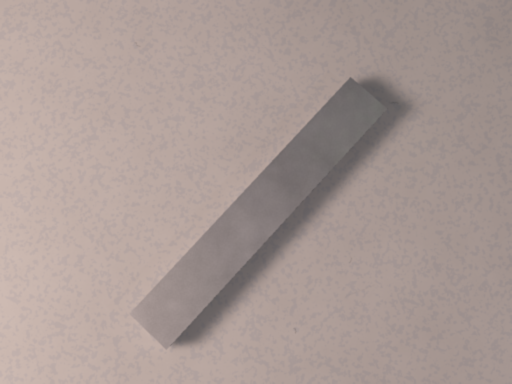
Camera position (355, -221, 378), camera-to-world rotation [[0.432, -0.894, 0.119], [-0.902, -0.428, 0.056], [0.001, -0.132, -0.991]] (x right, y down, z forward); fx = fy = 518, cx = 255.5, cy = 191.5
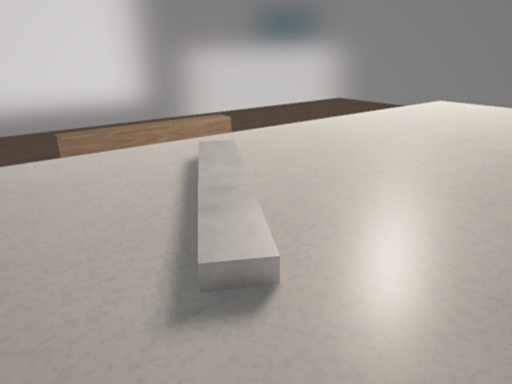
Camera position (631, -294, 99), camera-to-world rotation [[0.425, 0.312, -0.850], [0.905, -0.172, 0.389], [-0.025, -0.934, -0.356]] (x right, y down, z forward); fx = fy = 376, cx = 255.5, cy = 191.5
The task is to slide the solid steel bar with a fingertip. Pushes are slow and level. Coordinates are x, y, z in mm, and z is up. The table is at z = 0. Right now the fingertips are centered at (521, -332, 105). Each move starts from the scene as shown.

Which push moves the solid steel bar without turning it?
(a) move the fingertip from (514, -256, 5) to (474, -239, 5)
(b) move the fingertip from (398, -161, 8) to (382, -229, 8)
(a)

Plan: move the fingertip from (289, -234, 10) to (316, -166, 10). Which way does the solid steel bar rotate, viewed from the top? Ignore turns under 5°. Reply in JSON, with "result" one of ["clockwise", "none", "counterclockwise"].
{"result": "clockwise"}

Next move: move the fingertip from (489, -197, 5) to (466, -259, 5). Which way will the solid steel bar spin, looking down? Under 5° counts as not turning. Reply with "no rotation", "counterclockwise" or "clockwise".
clockwise

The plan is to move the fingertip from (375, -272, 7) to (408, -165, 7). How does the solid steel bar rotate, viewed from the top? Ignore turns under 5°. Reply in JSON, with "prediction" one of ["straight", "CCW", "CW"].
{"prediction": "CCW"}
